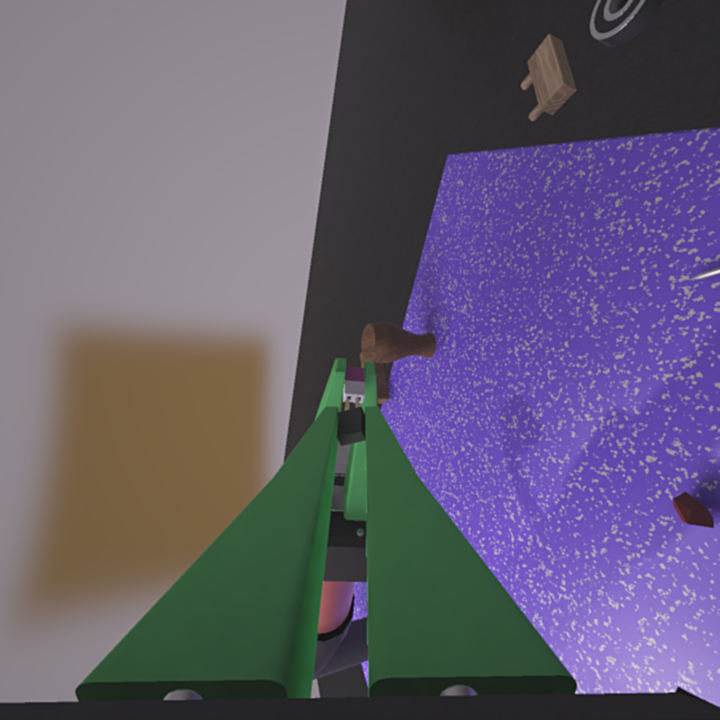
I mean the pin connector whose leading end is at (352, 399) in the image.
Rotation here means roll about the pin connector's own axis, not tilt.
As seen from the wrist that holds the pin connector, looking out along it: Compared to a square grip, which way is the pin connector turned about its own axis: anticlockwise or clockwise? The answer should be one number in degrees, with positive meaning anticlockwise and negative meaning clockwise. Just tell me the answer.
17
